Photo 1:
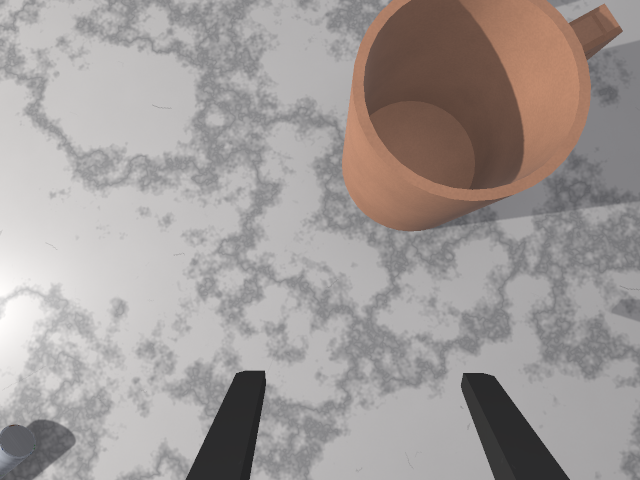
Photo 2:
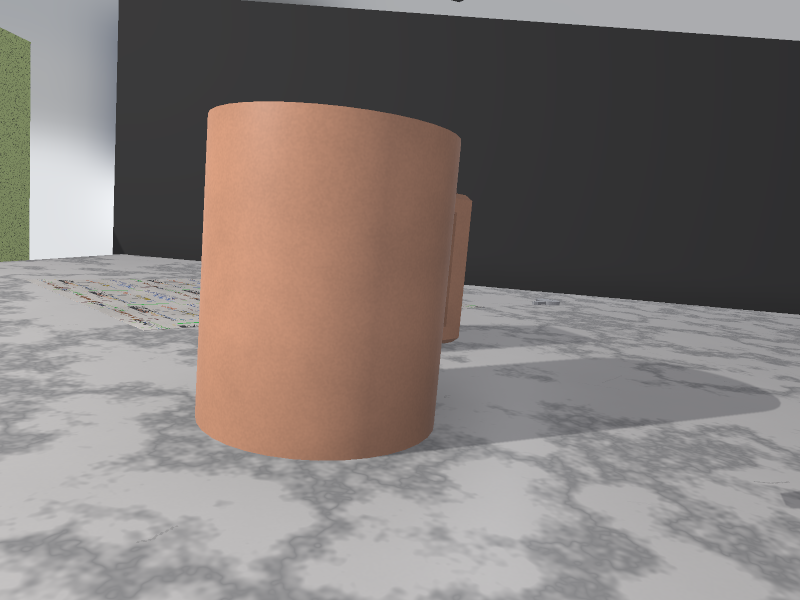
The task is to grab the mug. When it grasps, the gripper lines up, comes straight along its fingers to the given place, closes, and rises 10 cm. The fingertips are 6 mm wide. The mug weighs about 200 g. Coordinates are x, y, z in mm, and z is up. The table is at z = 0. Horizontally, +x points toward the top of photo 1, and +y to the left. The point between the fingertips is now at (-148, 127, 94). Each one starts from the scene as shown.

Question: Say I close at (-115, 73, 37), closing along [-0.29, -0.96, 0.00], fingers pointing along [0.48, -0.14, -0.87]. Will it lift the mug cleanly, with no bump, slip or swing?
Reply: No

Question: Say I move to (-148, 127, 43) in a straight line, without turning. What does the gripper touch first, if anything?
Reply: Nothing

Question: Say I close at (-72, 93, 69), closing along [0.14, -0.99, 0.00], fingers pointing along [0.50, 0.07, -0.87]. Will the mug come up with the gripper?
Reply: No.

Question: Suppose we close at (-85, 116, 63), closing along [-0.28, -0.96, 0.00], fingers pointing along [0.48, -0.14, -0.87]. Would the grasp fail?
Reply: Yes

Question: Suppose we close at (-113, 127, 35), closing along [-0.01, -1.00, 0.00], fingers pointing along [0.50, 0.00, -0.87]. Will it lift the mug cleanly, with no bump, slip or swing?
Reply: No

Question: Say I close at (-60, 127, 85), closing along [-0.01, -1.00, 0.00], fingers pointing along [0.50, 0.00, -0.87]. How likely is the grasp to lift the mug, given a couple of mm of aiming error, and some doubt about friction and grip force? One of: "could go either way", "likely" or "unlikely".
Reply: could go either way

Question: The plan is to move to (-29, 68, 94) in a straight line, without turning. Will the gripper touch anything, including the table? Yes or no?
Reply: No
